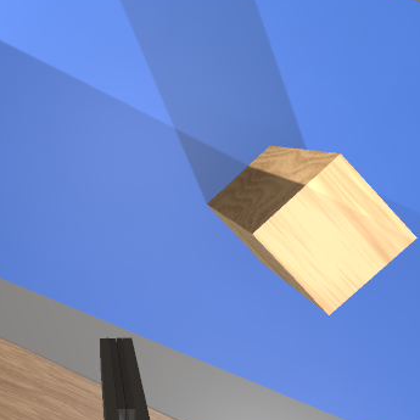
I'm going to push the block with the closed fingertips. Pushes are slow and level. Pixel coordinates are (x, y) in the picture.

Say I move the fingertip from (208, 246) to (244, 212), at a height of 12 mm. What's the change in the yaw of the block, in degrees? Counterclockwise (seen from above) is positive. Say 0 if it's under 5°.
-12
